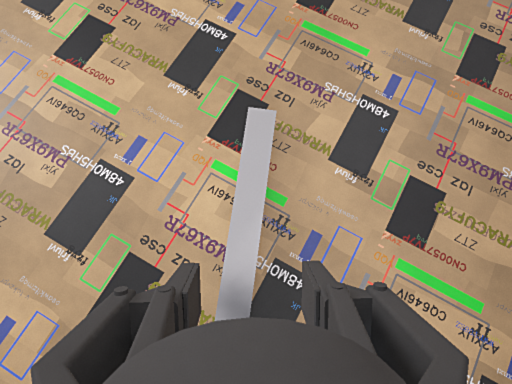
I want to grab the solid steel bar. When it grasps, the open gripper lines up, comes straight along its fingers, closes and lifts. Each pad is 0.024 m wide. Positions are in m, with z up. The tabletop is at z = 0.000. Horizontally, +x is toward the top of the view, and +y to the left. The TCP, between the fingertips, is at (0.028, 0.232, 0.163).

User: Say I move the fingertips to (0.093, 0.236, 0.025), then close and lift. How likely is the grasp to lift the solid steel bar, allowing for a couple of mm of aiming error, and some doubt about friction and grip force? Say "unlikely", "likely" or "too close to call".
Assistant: too close to call

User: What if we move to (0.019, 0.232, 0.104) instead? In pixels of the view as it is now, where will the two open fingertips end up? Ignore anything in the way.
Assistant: (214, 303) and (288, 302)

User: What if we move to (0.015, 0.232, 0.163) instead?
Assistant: (199, 317) and (302, 315)

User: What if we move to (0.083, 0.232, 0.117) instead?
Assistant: (216, 197) and (288, 196)

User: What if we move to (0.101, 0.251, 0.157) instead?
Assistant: (174, 144) and (260, 143)

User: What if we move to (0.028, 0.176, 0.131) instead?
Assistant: (311, 287) and (394, 286)

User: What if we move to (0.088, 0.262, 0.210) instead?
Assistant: (109, 117) and (234, 116)

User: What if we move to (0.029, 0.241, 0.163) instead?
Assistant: (182, 284) and (283, 282)

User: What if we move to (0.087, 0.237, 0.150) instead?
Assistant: (200, 174) and (284, 173)
